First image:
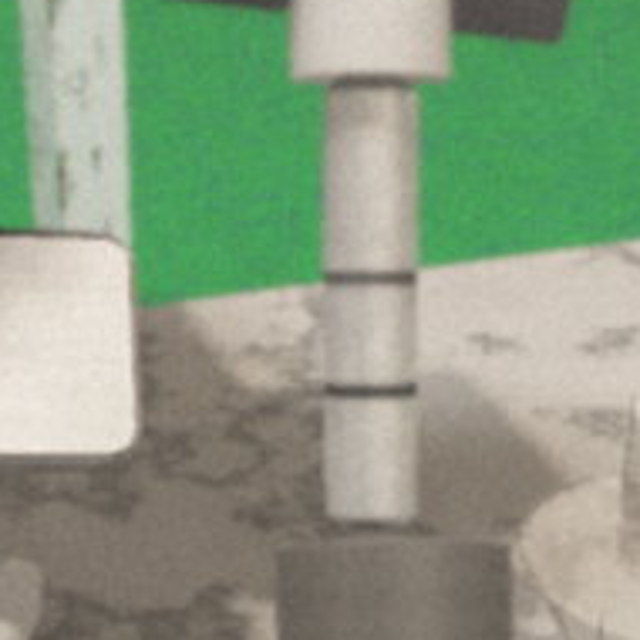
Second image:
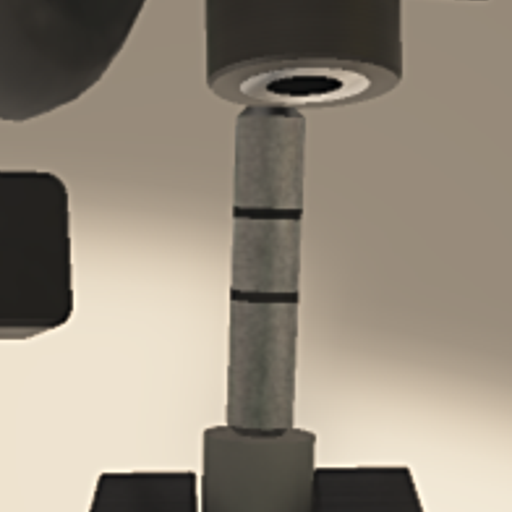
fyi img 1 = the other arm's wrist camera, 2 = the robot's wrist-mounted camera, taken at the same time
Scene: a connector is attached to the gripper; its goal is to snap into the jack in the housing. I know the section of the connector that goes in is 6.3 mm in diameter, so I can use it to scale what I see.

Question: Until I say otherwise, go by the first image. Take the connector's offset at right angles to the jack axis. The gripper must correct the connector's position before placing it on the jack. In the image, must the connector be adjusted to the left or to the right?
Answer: To the right
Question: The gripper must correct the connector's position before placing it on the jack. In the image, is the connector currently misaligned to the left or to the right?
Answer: To the left
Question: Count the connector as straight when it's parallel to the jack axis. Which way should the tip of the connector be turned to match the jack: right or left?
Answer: Right
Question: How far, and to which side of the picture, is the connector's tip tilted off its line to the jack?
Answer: 2° to the left
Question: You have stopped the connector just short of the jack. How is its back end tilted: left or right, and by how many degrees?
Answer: Right, 2°
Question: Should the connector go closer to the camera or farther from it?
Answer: Farther
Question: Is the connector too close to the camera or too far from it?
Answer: Too close
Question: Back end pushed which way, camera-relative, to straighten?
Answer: Away from the camera.
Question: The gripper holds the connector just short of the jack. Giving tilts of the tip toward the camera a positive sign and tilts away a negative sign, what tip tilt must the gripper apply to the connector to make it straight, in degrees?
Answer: +12°
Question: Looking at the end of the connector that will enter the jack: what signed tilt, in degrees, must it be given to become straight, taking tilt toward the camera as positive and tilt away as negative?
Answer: 12°
